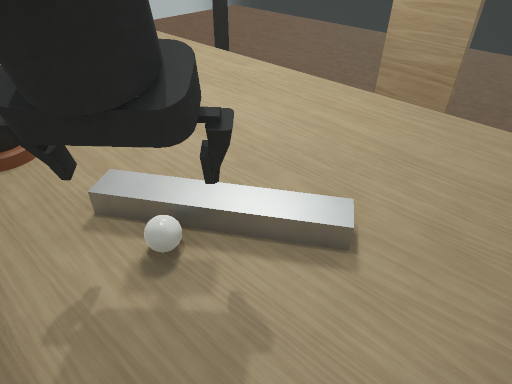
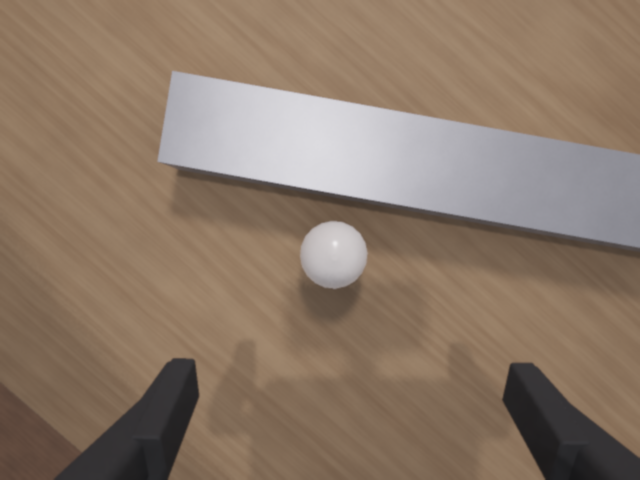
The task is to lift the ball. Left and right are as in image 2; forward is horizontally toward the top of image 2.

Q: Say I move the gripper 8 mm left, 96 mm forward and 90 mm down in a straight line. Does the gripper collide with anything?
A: Yes
